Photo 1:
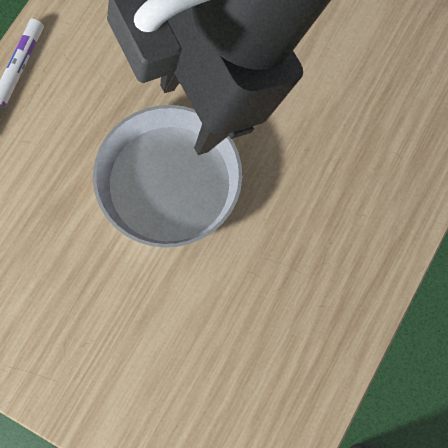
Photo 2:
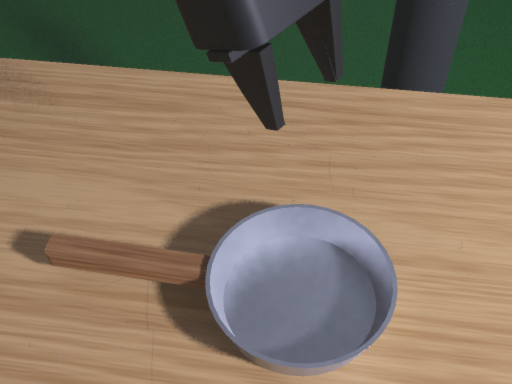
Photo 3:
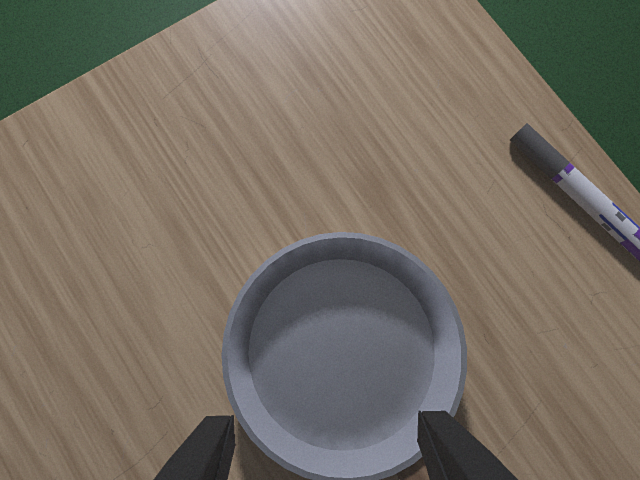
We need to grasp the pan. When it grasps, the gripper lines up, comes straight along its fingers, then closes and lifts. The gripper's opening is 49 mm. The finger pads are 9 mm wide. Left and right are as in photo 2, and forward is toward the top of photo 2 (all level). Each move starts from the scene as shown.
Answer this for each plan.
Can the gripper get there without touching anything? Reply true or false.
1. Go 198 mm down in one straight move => false
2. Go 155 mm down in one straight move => true
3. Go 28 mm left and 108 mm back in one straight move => true
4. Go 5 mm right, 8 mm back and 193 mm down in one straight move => false
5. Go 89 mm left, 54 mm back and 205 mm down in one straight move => false
